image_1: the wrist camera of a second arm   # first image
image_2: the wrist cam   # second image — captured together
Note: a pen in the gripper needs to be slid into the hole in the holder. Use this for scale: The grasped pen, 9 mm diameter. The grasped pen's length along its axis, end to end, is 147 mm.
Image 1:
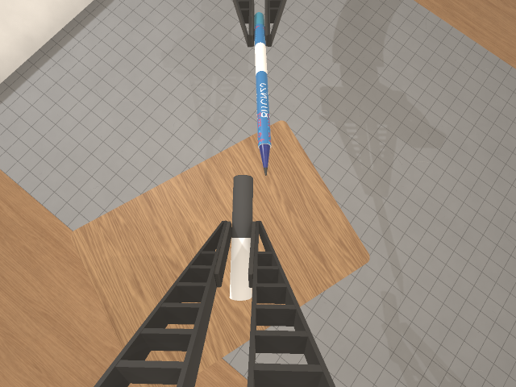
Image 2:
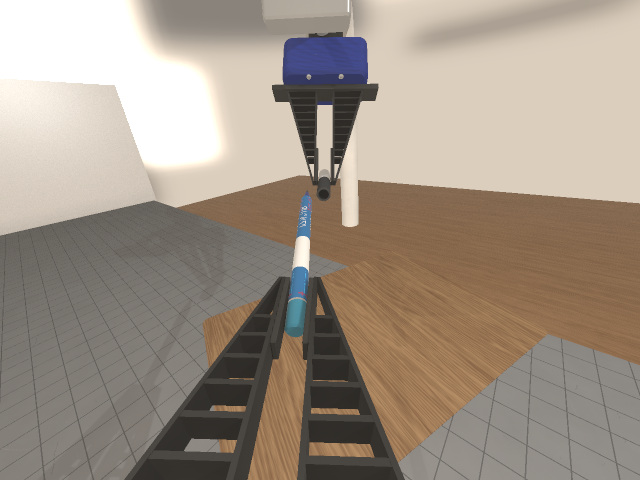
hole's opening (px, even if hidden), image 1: [243, 177]
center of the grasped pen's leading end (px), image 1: [265, 175]
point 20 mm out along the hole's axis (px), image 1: [244, 149]
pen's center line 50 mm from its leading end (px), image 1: [263, 110]
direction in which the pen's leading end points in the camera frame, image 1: [0.03, 0.96, -0.29]
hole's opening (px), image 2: [323, 194]
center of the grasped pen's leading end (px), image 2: [307, 190]
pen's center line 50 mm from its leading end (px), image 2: [305, 217]
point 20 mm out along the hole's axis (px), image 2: [323, 202]
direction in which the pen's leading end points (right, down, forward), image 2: [-0.01, -0.56, 0.83]
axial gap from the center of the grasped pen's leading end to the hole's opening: 0.2 mm
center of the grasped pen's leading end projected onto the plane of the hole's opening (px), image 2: [307, 190]
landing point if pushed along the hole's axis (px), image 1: [265, 175]
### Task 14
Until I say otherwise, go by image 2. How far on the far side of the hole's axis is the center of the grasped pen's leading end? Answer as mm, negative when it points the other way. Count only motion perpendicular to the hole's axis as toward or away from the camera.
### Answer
-1.3
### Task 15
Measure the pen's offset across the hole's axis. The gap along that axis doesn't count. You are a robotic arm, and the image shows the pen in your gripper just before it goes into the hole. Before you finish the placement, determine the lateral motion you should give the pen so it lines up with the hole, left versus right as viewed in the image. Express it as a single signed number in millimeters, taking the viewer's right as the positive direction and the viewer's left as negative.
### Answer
+15.2 mm
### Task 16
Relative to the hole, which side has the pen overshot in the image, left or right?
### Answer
Left
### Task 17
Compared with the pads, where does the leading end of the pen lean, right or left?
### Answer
left
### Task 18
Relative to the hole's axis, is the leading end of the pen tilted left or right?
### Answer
left
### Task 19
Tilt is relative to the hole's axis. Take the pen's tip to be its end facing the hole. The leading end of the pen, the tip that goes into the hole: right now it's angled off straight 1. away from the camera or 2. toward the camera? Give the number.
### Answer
2
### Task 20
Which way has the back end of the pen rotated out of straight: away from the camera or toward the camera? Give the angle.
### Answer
Away from the camera, 5°
